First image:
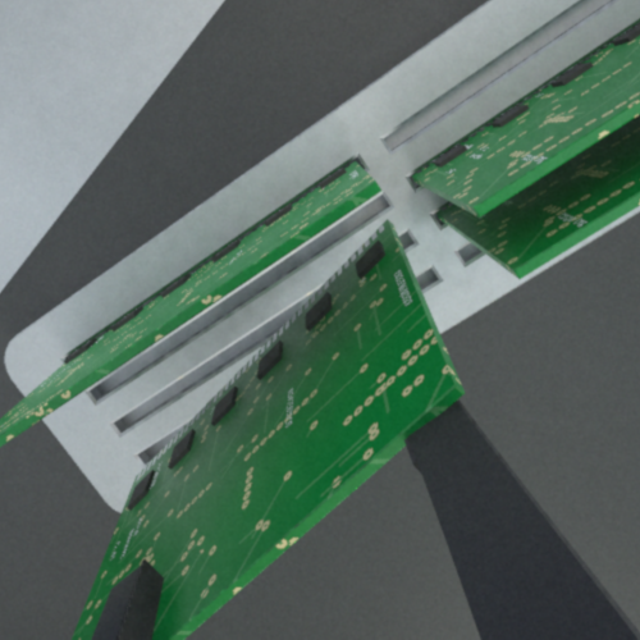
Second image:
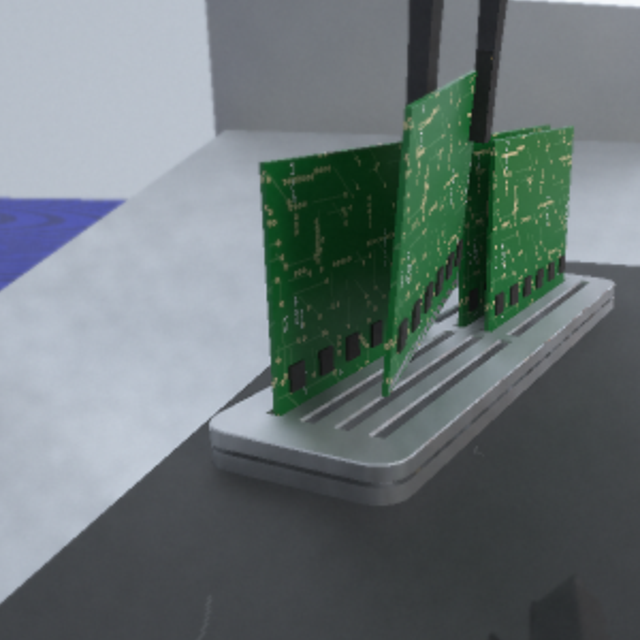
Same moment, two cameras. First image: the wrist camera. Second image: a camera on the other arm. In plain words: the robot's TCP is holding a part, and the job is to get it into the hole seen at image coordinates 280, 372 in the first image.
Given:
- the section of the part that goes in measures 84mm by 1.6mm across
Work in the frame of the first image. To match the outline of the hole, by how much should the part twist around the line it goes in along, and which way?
Clockwise, 14°.
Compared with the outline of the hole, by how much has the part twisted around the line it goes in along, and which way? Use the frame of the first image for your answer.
Anticlockwise, 14°.
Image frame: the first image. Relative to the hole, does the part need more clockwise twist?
Yes.
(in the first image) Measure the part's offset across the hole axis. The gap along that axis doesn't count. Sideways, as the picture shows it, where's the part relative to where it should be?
Too far left
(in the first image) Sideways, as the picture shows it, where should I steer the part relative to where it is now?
Further right
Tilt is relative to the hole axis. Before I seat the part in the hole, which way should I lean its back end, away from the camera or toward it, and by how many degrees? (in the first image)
Toward the camera, by 7 degrees.
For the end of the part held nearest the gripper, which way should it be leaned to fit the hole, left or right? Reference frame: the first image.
left
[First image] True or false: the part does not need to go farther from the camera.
False
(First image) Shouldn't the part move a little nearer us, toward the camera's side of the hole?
No
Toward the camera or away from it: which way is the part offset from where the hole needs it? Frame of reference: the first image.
Toward
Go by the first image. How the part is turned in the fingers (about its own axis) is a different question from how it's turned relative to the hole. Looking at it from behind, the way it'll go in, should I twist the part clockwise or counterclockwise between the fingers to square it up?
clockwise
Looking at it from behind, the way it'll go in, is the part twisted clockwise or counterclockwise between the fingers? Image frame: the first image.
counterclockwise
